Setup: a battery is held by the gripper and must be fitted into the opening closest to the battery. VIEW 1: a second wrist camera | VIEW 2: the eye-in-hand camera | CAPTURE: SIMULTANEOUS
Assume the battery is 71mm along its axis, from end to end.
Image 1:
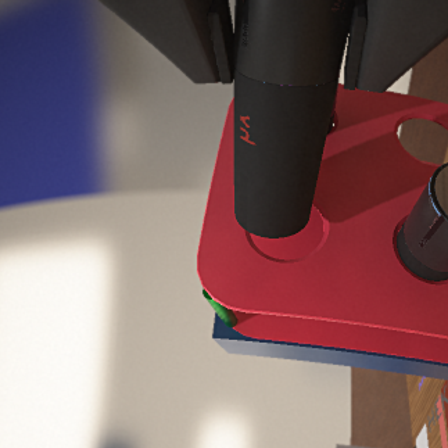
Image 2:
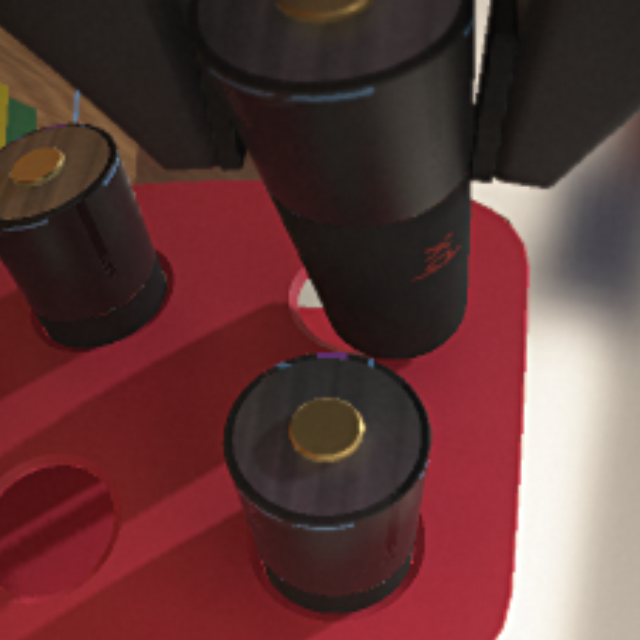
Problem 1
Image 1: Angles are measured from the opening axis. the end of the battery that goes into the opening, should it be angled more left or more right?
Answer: right
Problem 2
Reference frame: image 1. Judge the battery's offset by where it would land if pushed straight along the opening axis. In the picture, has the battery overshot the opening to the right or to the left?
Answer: It has overshot to the left.
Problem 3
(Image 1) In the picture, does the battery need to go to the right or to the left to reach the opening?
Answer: It needs to go to the right.
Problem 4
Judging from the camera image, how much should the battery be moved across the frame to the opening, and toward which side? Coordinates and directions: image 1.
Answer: 3.9 mm toward the right
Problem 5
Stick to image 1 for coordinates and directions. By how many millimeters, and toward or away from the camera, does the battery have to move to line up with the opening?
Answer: 2.9 mm toward the camera.
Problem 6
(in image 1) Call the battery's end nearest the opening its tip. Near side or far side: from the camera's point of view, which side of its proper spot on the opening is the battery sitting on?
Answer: Far side
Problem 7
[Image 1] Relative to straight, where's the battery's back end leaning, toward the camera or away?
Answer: It's leaning away from the camera.
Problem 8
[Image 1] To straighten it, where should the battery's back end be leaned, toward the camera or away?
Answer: It should be leaned toward the camera.
